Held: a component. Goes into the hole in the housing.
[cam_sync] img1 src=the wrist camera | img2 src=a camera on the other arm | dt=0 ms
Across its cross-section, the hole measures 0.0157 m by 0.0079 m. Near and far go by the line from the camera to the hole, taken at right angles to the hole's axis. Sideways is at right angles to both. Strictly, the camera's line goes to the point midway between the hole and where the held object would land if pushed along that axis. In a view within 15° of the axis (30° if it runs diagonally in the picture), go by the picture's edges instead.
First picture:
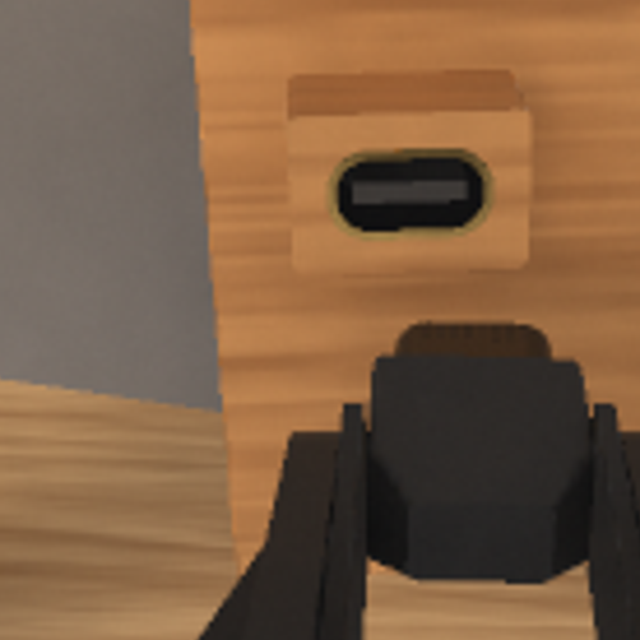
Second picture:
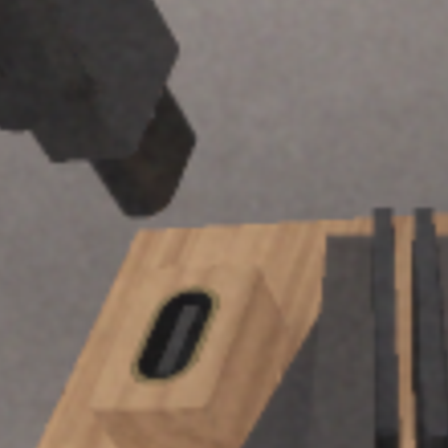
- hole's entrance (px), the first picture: (410, 194)
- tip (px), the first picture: (473, 356)
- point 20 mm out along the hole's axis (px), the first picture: (425, 272)
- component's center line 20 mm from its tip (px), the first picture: (477, 458)
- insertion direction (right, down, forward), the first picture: [-0.08, -0.54, 0.84]
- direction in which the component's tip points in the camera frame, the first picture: [0.00, -0.52, 0.85]
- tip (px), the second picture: (159, 172)
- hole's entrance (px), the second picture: (175, 334)
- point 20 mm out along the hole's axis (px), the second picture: (115, 226)
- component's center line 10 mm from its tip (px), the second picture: (123, 115)
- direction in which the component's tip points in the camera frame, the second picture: [0.33, 0.61, 0.72]
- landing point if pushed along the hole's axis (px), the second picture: (230, 309)
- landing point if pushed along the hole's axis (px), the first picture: (450, 253)

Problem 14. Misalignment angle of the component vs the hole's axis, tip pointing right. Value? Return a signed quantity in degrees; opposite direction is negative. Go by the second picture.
4

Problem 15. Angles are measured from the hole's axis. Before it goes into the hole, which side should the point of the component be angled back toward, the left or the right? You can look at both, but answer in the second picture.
It should be angled back toward the left.

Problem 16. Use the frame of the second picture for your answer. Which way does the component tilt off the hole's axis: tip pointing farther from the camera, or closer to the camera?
farther

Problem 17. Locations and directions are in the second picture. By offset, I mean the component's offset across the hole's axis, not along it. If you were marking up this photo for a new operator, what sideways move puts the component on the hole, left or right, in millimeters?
Left, 8.0 mm

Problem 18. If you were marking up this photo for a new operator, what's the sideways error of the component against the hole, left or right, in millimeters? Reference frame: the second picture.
Right, 8.0 mm

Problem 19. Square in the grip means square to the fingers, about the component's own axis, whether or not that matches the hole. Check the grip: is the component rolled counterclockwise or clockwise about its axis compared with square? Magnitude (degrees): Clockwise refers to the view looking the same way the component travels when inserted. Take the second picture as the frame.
2° clockwise

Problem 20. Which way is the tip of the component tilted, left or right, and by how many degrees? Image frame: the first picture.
Right, 5 degrees

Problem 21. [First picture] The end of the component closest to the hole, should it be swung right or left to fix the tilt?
It should be swung left.
